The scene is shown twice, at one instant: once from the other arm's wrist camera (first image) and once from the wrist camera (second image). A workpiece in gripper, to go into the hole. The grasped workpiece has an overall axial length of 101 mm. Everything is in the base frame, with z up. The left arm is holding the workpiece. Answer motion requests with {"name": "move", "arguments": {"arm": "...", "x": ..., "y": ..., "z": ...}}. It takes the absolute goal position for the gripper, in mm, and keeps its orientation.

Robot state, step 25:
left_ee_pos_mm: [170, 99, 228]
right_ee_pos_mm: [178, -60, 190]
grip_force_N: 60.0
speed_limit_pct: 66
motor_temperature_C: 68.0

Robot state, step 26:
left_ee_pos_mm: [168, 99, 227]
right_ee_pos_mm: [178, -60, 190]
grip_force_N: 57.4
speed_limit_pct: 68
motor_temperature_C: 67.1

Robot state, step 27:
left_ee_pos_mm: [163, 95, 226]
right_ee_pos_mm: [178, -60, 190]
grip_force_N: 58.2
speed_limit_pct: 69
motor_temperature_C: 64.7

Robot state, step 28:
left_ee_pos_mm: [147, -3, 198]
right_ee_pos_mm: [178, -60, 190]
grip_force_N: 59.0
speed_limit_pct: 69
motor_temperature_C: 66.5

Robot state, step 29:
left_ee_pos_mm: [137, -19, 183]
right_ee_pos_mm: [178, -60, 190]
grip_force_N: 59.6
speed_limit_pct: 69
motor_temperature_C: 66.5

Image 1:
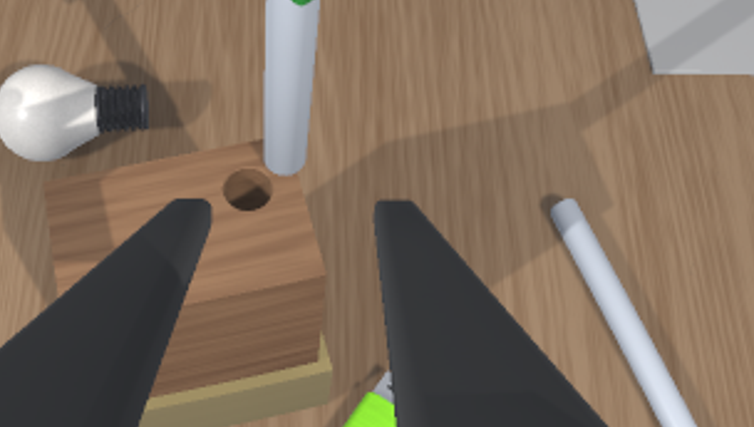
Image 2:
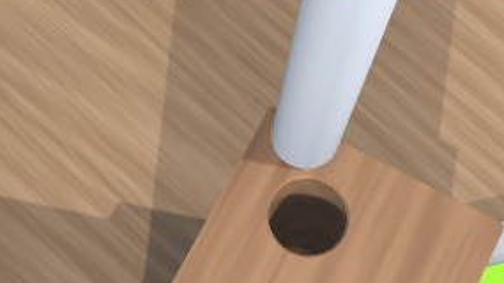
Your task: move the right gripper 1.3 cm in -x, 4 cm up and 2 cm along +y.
{"name": "move", "arguments": {"arm": "right", "x": 165, "y": -40, "z": 230}}
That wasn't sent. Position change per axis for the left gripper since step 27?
[-26, -114, -43]
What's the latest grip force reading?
59.6 N
